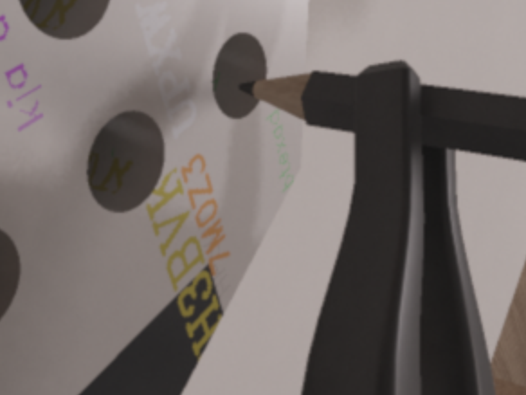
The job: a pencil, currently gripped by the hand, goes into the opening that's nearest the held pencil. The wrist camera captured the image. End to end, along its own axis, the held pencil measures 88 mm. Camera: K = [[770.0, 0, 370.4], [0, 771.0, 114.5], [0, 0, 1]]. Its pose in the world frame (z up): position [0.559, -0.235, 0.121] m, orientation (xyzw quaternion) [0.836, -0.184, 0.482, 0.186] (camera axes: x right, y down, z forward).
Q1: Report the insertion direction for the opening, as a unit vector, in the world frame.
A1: [0.00, 0.00, -1.00]
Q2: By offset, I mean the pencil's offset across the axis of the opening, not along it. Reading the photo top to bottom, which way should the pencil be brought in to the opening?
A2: Toward the top
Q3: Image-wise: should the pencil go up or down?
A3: Up
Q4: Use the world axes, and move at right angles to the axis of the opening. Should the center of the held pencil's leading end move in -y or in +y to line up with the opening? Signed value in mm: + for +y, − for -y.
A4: 1.4
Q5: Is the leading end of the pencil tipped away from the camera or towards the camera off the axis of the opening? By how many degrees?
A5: 0°
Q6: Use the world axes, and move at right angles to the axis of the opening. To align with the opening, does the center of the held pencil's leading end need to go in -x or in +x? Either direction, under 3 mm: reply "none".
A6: none
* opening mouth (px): (240, 75)
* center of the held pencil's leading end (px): (240, 86)
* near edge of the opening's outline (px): (212, 71)
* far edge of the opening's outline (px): (266, 79)
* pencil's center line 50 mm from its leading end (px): (514, 127)
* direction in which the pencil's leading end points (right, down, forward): [-0.87, -0.13, 0.47]
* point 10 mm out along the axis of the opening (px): (287, 82)
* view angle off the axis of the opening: 52°
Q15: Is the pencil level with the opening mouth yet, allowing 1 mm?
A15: yes
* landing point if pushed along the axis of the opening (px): (238, 86)
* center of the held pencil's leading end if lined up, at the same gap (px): (243, 76)
